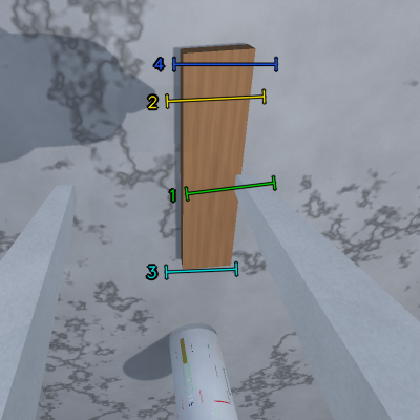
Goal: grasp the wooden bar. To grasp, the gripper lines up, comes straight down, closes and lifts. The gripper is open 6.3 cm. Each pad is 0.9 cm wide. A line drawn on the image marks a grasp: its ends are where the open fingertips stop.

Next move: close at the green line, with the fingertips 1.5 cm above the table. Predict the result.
The fingers miss it, and close on air.
